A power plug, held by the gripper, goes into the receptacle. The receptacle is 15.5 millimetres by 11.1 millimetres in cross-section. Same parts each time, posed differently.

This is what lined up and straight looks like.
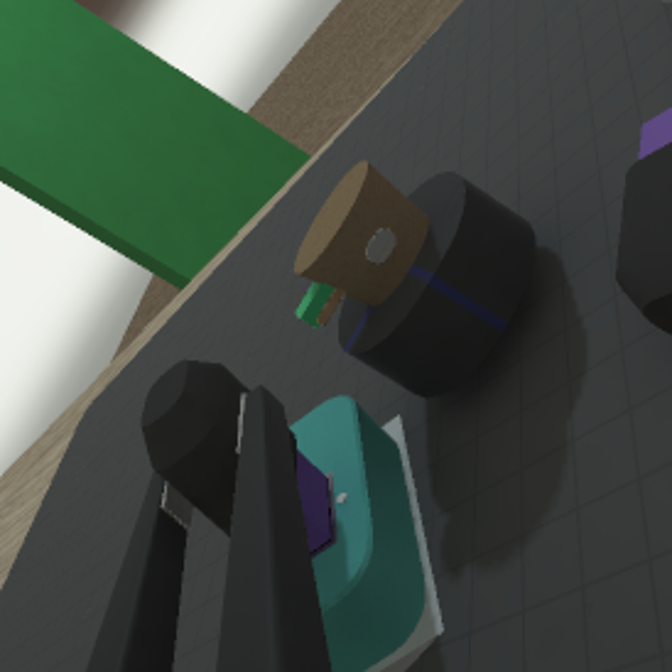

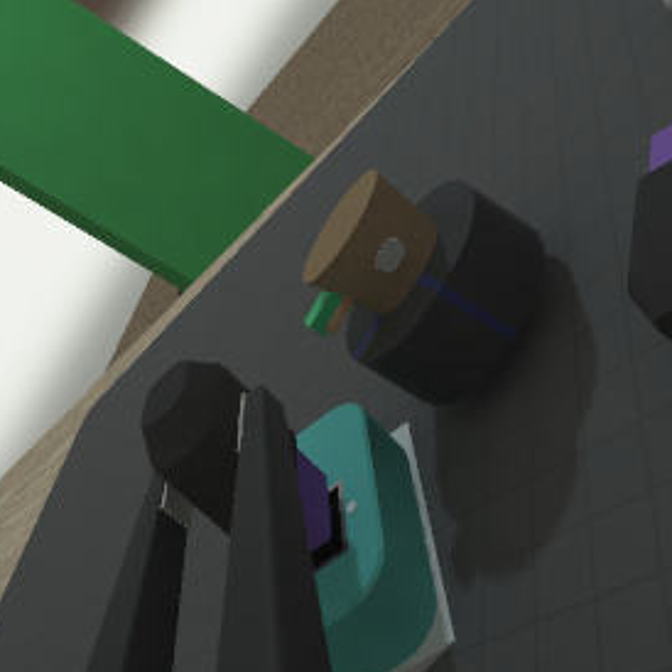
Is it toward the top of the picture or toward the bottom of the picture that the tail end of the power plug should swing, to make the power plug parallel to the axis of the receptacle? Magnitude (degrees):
0°
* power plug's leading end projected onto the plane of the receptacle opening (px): (317, 531)

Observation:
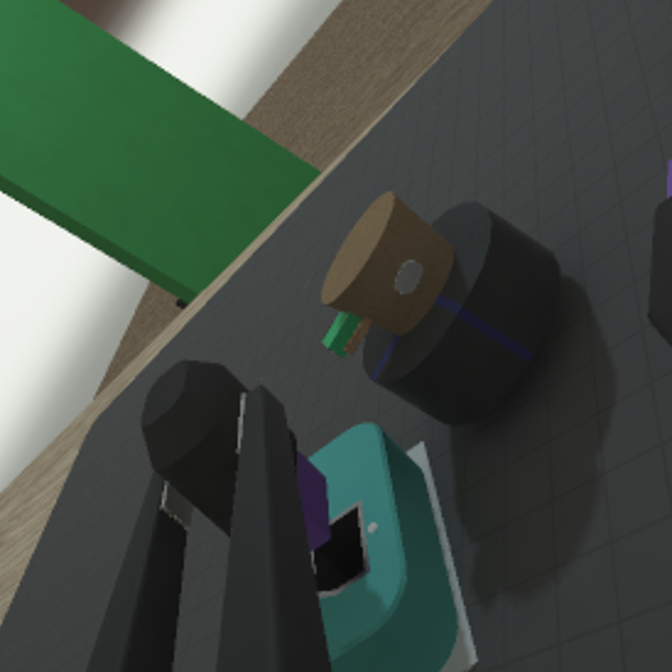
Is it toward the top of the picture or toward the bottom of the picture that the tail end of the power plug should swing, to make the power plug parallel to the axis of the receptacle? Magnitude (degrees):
0°
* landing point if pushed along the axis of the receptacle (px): (338, 552)

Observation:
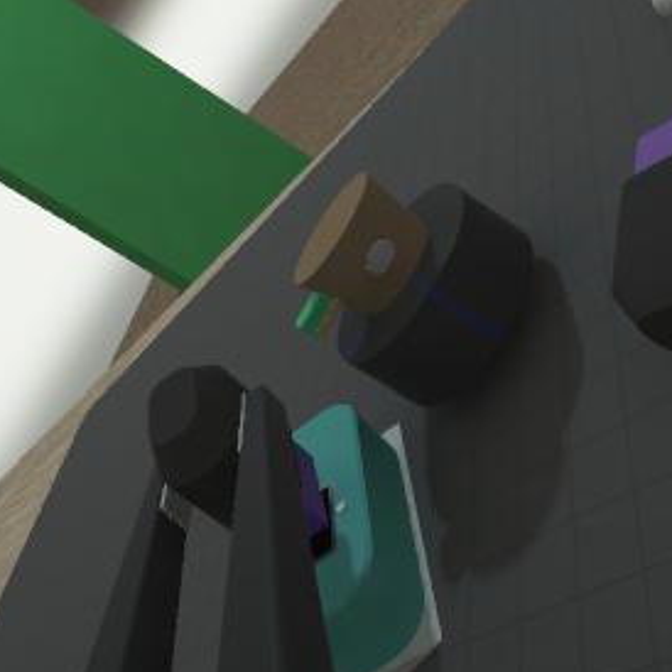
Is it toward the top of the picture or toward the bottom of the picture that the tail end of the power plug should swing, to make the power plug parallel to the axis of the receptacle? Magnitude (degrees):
3° up
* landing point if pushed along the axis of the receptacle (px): (306, 512)

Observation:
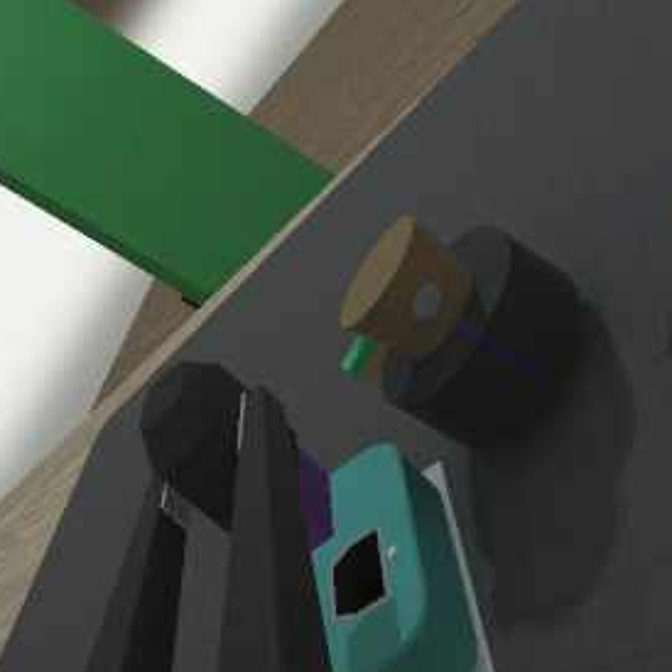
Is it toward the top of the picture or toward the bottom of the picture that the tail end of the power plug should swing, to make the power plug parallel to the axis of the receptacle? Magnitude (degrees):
2° up
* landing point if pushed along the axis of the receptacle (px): (364, 571)

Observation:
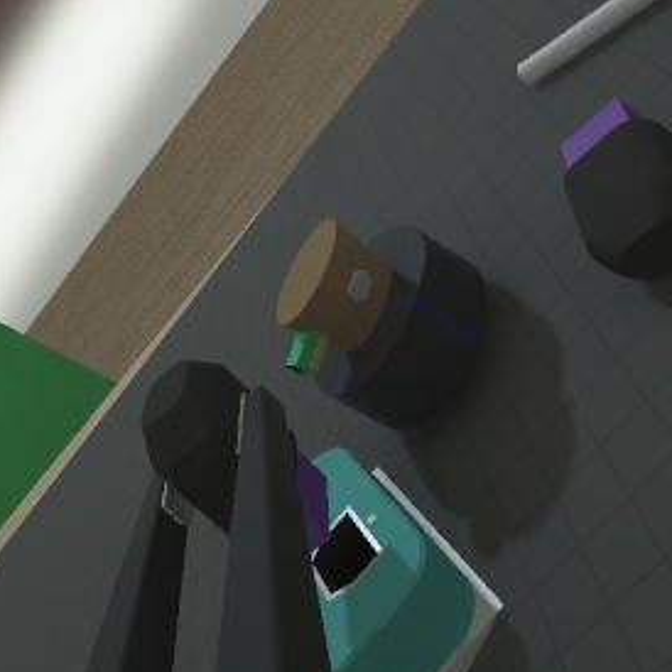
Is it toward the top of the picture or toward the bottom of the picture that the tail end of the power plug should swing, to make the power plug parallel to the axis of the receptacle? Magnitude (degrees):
0°
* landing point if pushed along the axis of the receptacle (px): (345, 559)

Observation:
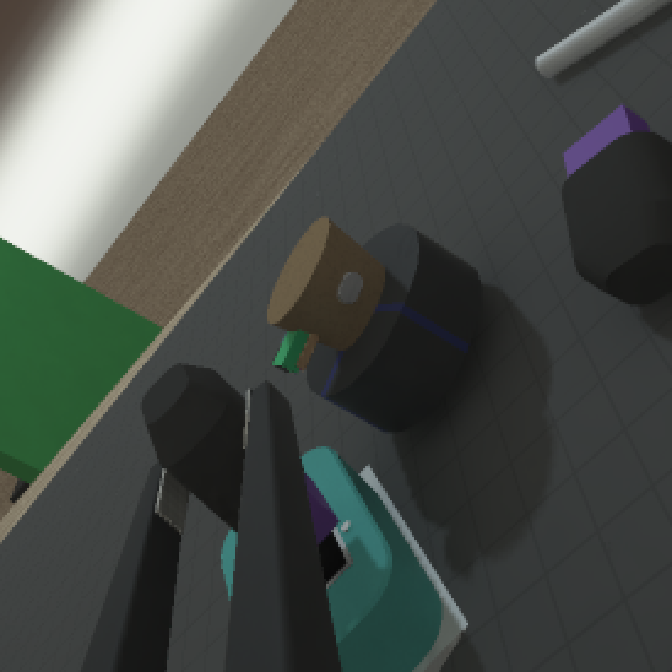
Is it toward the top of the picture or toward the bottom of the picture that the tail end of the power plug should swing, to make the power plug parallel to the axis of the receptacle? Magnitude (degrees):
0°
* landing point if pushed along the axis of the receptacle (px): (335, 551)

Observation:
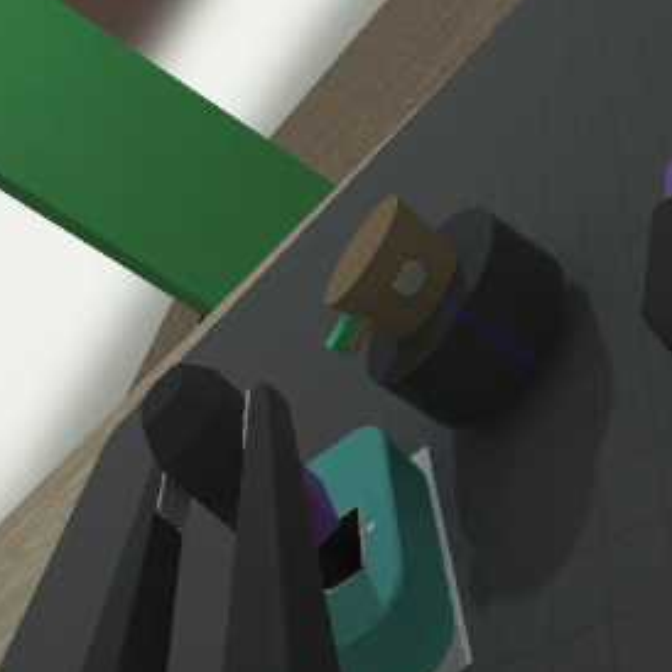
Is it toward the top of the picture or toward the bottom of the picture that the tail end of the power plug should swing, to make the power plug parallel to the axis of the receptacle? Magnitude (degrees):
3° up
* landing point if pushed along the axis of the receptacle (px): (344, 556)
